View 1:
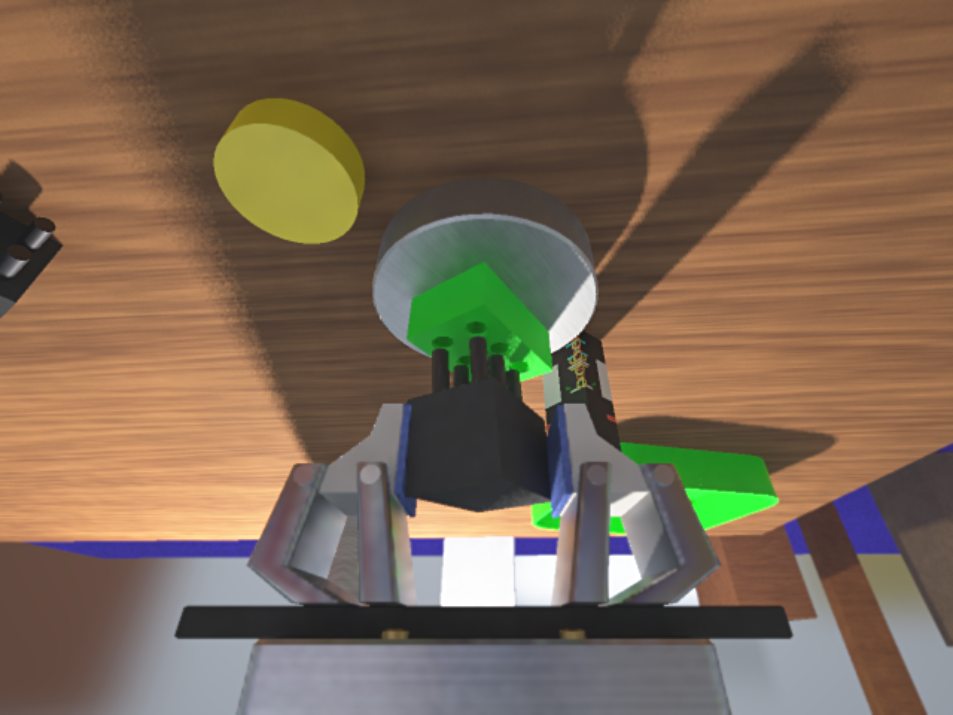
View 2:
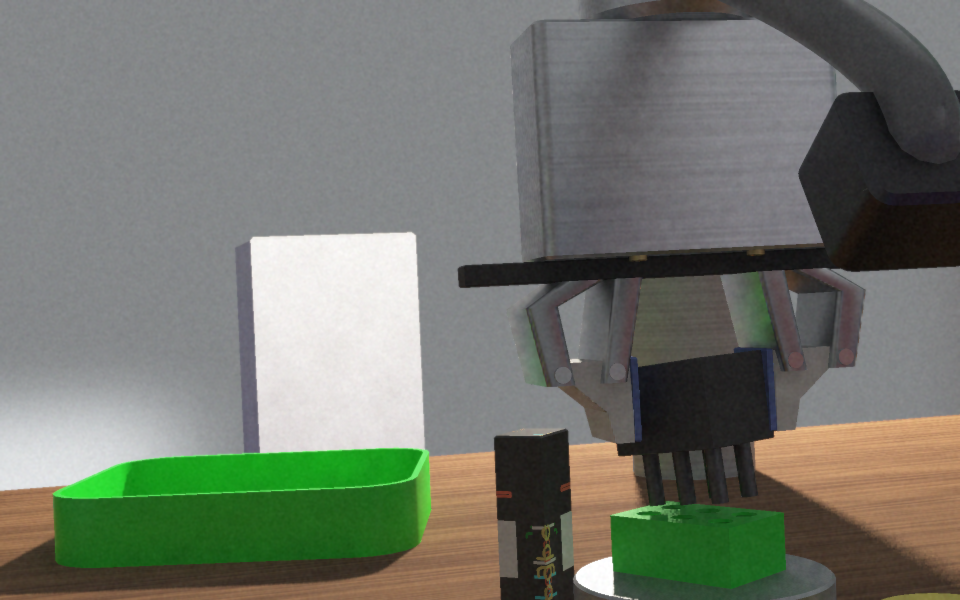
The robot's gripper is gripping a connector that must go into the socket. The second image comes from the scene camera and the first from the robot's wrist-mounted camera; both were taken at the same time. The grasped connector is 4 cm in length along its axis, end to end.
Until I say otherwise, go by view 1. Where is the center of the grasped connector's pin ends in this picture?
[478, 363]
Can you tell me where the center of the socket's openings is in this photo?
[483, 356]
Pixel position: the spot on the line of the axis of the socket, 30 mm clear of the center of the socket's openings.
[482, 447]
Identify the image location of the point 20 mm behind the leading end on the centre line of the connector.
[482, 426]
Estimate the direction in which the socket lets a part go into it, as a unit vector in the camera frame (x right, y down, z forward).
[0.01, -0.83, 0.56]
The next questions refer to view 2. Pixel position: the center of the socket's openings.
[696, 513]
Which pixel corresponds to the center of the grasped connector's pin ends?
[703, 500]
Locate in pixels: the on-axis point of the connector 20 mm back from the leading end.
[692, 429]
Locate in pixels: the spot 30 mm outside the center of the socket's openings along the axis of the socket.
[691, 408]
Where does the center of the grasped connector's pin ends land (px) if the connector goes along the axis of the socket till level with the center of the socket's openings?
[703, 514]
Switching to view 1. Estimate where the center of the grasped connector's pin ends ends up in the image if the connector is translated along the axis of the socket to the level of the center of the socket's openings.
[478, 352]
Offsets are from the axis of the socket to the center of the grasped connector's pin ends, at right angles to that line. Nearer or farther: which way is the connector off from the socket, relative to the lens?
Nearer
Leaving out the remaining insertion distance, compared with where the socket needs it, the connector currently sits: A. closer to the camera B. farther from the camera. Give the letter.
A
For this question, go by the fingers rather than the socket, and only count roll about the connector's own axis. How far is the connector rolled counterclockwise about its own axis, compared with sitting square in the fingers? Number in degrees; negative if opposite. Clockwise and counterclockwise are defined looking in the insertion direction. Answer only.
26
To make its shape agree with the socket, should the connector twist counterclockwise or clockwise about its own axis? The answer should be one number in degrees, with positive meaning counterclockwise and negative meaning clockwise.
8
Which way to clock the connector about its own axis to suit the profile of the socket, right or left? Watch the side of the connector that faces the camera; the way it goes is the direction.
left
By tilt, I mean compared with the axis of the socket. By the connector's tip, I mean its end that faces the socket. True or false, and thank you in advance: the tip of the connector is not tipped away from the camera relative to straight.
True
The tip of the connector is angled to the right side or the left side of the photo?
It is angled to the left side.
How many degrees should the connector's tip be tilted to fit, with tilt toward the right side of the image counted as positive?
4°
